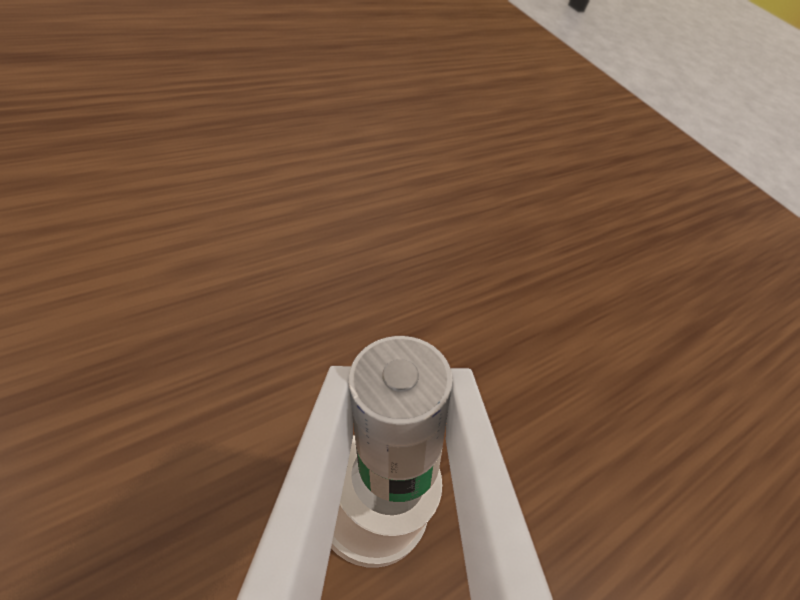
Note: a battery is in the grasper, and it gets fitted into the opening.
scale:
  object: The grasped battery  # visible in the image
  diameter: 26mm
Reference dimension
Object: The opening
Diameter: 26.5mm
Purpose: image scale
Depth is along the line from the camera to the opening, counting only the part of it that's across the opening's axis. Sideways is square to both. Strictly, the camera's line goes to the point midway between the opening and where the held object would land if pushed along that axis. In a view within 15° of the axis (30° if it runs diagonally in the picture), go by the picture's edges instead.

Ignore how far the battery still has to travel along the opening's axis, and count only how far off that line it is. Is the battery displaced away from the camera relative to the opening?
No
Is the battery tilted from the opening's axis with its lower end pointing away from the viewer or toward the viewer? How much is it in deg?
away, 6°
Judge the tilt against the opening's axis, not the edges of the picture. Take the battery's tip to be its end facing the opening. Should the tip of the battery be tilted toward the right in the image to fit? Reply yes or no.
no
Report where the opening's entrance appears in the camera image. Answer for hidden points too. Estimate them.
[388, 476]
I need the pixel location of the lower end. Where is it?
[398, 461]
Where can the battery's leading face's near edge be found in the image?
[379, 498]
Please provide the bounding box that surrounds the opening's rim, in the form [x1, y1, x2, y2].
[351, 442, 424, 515]
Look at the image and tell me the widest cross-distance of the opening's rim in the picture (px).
76 px
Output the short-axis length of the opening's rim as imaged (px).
70 px
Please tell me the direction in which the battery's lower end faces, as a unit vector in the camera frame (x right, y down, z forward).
[-0.02, 0.66, 0.75]
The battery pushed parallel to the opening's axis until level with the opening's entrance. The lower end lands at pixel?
[385, 486]
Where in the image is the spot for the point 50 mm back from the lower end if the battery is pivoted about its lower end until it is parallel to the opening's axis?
[445, 378]
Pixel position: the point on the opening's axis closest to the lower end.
[402, 452]
